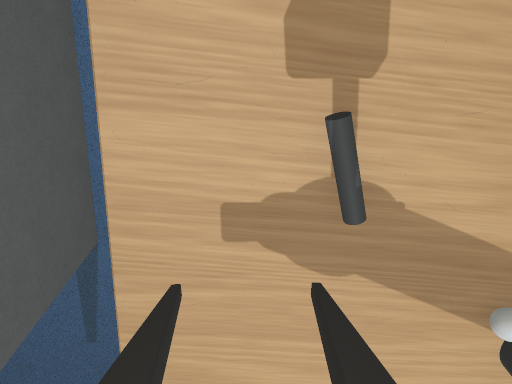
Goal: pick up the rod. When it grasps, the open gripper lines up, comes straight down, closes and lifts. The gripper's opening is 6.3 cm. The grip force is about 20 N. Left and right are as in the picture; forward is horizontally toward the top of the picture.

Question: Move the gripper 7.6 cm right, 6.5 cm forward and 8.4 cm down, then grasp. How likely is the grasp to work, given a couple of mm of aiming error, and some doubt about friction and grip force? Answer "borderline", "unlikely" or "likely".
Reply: borderline
